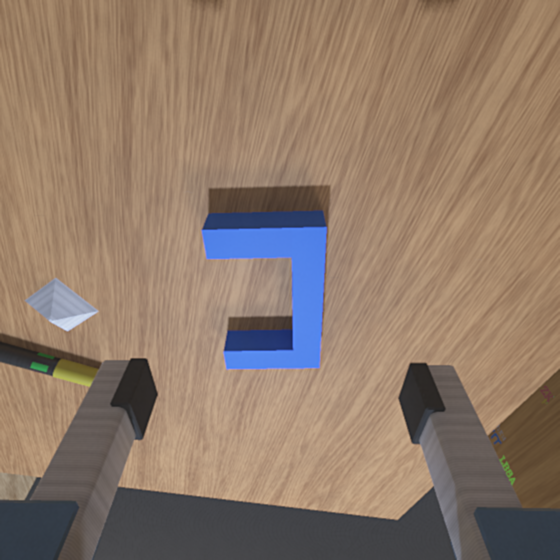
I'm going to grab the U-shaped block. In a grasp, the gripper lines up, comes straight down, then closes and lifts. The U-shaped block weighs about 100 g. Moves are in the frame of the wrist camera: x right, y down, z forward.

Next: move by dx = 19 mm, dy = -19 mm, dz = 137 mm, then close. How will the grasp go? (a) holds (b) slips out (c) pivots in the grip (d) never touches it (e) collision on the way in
a
